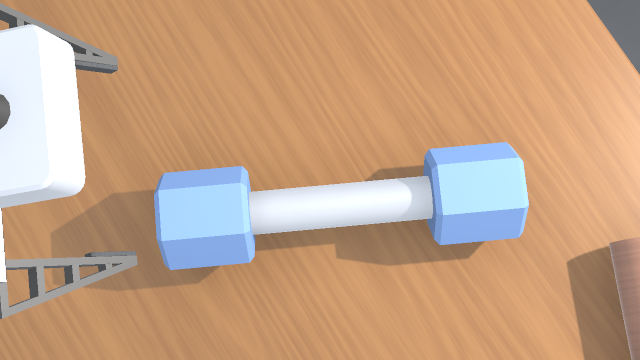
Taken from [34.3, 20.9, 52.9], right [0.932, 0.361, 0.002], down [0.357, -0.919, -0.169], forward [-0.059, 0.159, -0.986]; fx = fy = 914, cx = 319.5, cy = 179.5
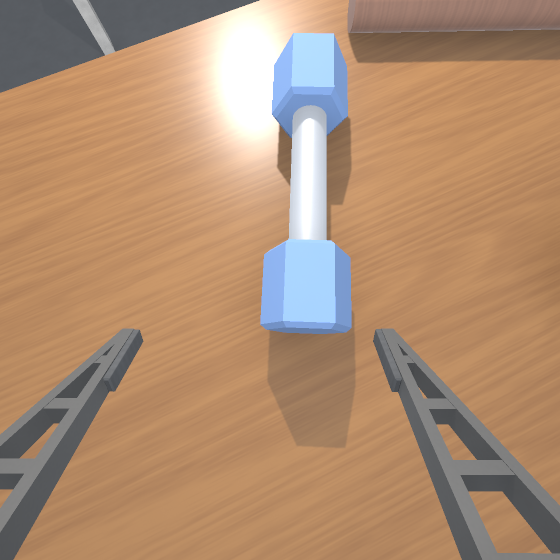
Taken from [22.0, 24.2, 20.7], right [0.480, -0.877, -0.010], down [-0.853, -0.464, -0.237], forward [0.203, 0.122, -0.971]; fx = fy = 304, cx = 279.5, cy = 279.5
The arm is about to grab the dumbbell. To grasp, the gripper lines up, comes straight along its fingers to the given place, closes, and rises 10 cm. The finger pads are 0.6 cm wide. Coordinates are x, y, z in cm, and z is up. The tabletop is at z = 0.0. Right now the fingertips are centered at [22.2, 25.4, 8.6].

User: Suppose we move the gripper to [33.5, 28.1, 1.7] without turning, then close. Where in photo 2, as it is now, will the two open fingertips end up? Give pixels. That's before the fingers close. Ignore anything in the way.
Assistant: [246, 179] and [376, 178]

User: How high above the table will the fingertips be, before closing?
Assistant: 1.7 cm

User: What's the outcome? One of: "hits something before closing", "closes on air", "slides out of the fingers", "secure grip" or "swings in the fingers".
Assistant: secure grip

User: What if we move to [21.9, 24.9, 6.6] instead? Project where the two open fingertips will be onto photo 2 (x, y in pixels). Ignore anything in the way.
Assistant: [169, 348] and [369, 348]

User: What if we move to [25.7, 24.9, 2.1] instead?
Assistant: [228, 294] and [375, 294]
